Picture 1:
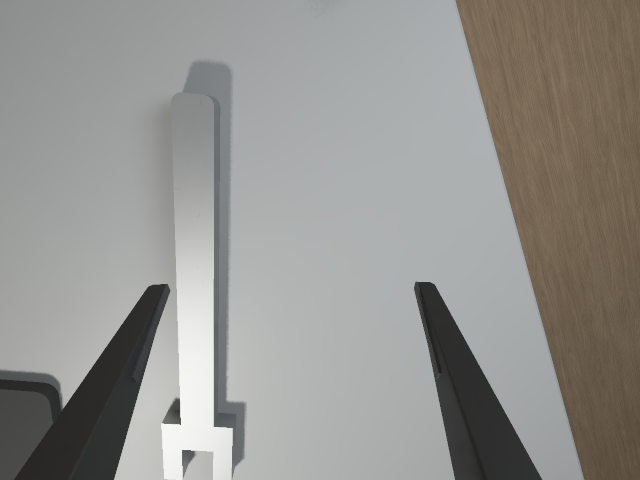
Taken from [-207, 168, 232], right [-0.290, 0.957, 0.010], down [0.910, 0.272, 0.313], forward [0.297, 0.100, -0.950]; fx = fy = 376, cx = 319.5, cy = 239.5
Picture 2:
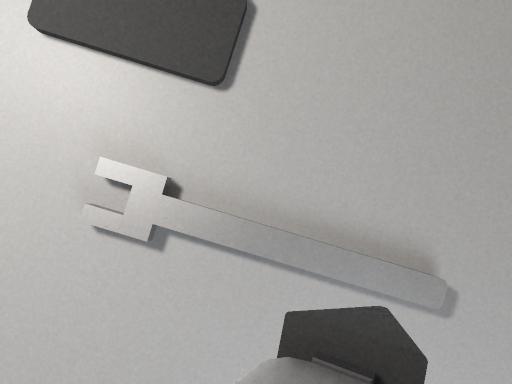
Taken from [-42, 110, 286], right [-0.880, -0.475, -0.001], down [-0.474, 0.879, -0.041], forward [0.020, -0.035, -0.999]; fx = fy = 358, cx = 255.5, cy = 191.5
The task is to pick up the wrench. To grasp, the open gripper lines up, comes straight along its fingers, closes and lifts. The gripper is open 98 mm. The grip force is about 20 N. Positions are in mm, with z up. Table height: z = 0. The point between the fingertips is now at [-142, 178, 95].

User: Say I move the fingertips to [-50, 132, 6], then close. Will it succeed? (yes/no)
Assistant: yes
